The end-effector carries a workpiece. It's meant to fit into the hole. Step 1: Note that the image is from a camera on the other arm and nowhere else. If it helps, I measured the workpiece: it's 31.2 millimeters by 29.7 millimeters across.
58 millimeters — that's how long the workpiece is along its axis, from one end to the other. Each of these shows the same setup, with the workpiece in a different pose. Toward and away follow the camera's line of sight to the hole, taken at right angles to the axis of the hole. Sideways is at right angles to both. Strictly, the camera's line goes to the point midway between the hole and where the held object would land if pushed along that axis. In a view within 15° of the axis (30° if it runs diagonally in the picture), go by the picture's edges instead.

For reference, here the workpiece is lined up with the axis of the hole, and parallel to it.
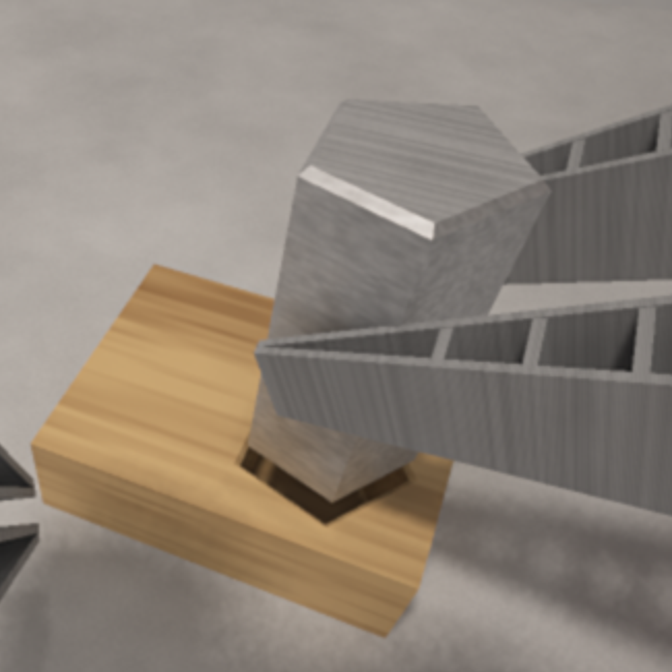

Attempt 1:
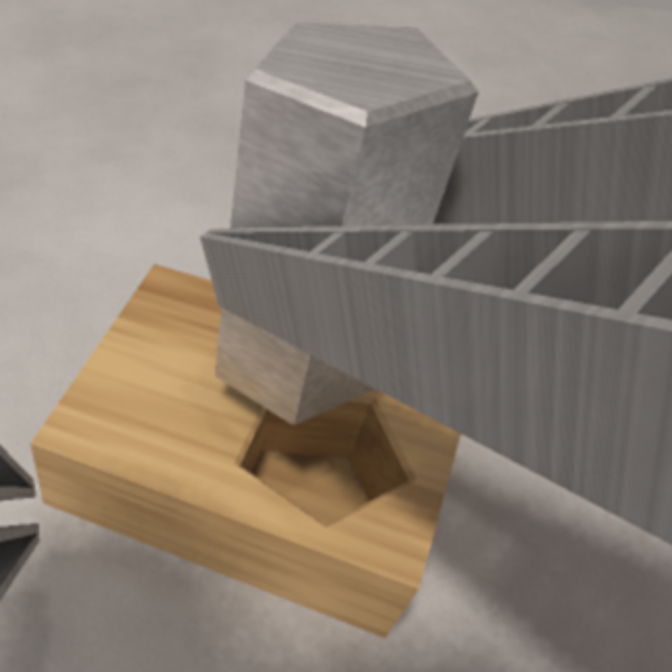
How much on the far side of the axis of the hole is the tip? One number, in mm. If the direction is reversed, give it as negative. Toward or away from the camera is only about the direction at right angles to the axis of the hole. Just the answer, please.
12
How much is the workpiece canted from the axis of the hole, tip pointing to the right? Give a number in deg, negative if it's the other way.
1
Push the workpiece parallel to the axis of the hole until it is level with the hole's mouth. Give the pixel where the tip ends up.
(287, 393)
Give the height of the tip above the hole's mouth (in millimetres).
7 mm

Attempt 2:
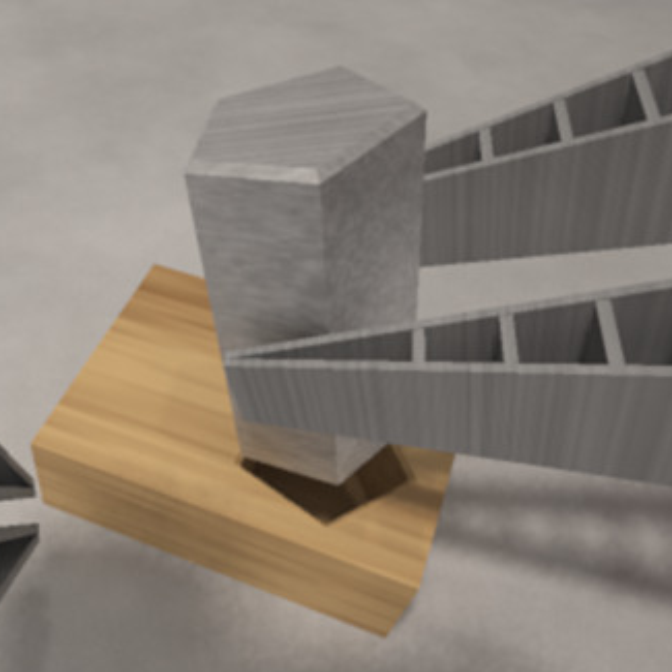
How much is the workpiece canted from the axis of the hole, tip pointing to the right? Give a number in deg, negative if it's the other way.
15
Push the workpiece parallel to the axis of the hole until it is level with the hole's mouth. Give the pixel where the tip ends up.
(312, 448)
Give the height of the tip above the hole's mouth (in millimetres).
7 mm

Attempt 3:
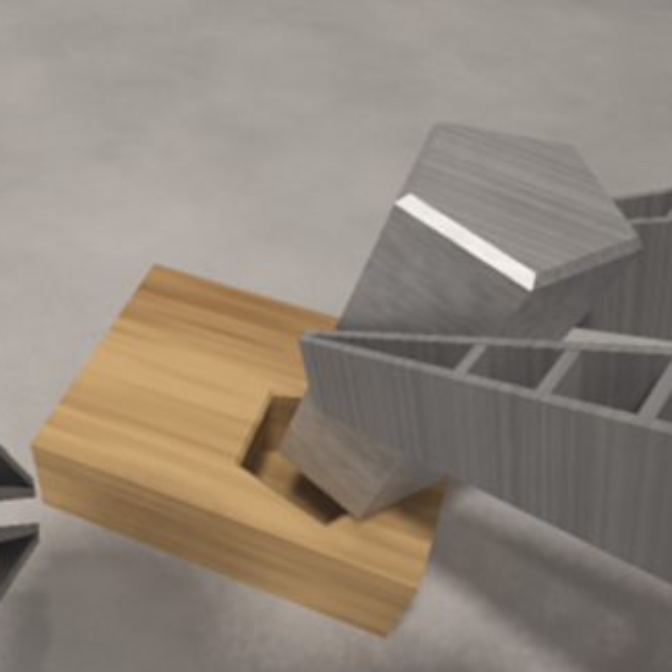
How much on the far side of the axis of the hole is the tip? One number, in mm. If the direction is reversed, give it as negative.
0
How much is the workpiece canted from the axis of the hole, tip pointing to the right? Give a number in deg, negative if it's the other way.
-7
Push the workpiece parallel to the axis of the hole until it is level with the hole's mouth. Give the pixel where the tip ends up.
(351, 458)
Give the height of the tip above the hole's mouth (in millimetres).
3 mm

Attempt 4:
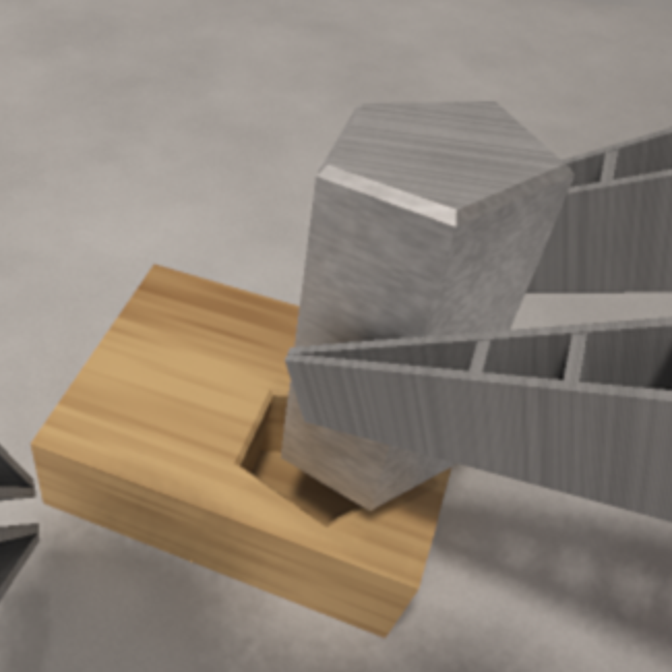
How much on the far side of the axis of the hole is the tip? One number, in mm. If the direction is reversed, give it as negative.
0
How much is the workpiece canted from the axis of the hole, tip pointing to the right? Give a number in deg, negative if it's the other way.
5
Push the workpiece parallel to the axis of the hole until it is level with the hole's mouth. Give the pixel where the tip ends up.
(357, 459)
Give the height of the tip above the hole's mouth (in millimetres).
5 mm

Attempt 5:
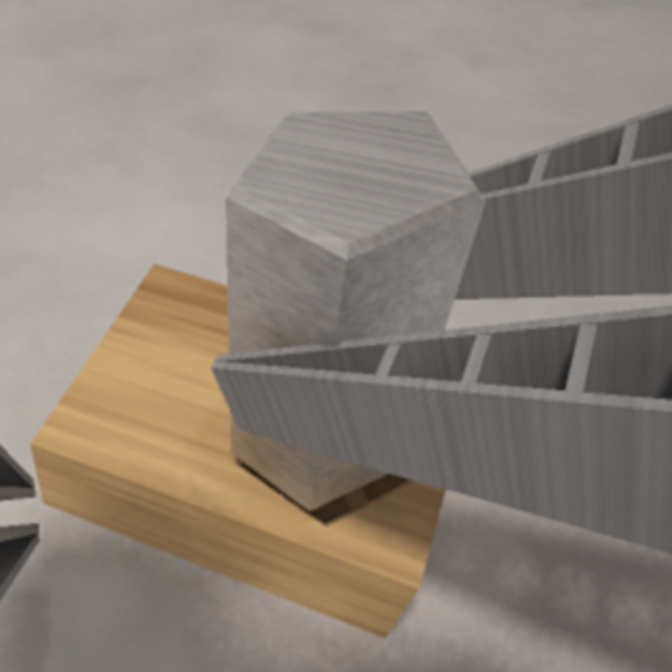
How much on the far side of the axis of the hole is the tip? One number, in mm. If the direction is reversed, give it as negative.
-3
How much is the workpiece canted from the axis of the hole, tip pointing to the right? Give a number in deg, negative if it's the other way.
5
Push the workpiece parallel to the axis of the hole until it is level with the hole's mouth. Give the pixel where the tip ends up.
(310, 455)
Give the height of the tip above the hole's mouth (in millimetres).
4 mm

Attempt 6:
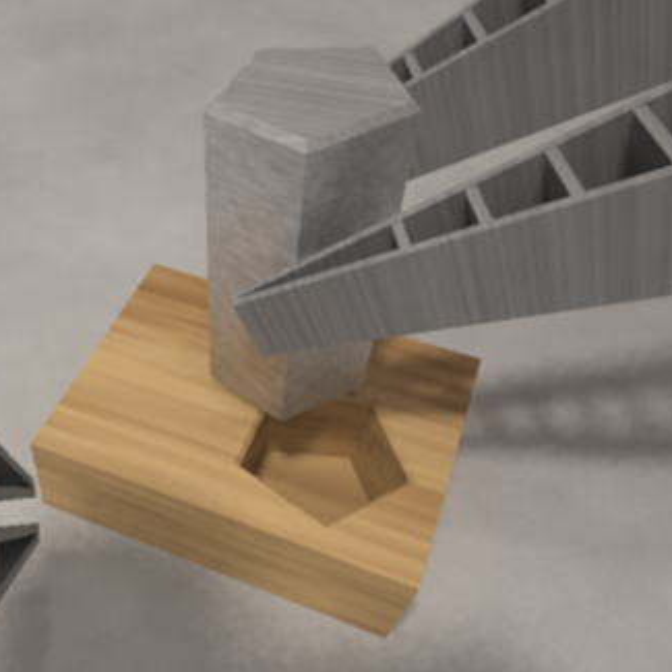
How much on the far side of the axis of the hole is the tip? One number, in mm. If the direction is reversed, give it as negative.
18
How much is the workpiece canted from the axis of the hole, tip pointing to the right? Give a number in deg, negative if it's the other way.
5
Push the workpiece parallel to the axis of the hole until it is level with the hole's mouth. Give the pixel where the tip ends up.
(285, 372)
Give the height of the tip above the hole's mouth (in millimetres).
2 mm

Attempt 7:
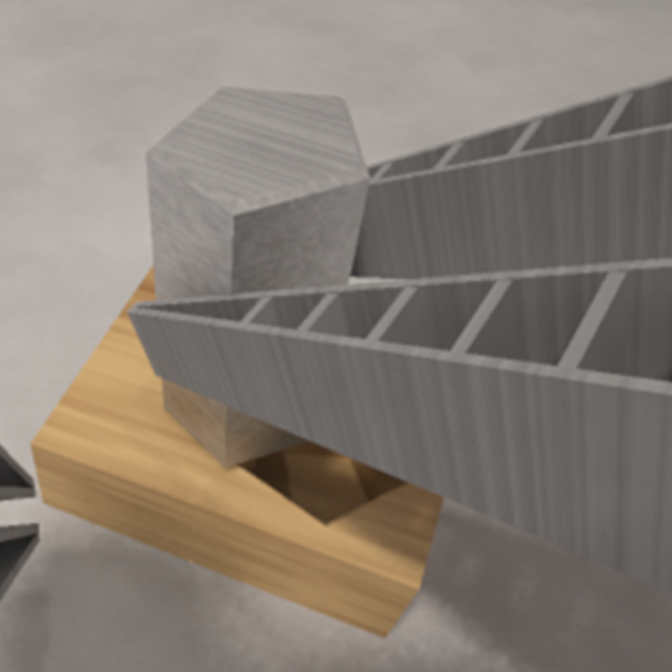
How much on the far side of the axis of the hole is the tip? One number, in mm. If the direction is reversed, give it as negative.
5
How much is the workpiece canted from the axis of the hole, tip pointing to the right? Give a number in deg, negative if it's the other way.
4
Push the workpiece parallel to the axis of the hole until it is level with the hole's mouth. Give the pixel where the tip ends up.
(243, 412)
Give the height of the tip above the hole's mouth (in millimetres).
1 mm
